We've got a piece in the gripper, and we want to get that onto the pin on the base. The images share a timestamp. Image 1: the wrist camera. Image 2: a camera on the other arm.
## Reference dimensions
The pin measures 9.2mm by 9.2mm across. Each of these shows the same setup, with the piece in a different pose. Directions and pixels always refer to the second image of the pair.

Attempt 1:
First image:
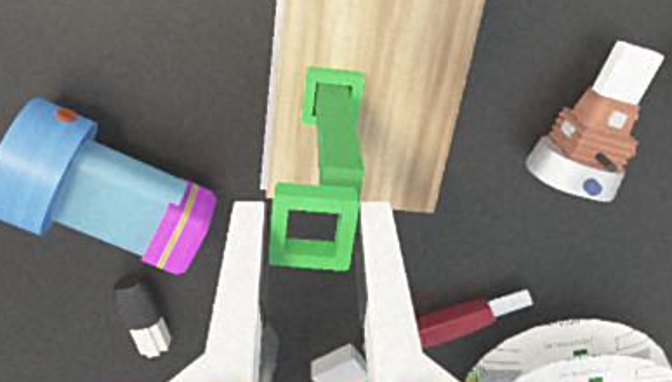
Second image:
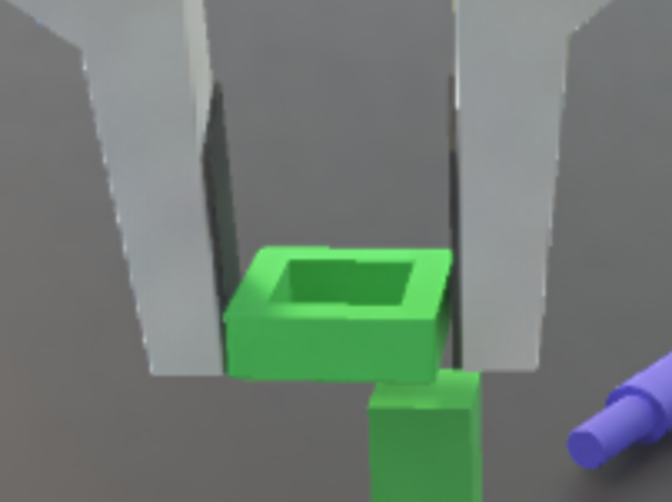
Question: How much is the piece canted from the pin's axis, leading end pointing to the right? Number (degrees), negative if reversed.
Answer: 0
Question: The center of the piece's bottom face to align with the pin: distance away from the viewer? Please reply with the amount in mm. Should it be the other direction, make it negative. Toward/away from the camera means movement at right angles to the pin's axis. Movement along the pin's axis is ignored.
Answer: 4
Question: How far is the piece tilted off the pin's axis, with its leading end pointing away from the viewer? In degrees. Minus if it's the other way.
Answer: 0

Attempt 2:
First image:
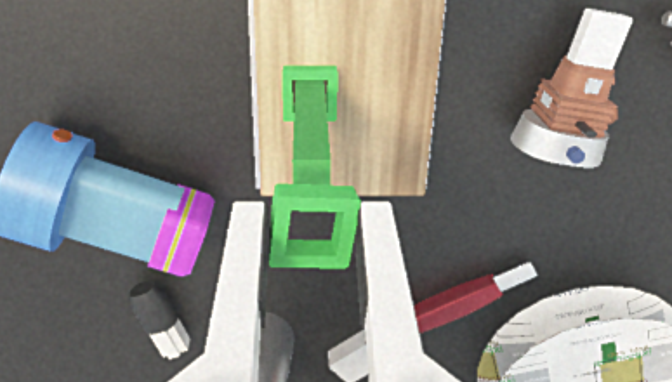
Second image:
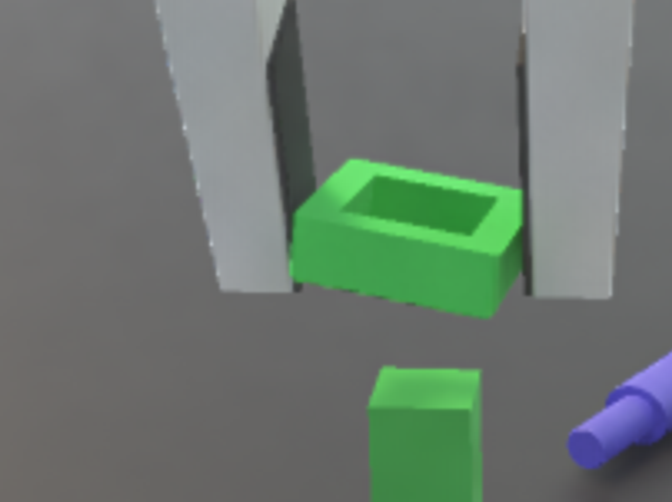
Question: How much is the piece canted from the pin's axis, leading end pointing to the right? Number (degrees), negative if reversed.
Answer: -8
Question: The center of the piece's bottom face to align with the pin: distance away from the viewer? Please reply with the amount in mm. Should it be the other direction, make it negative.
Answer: 3
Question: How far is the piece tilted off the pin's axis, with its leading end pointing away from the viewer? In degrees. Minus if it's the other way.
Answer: 1
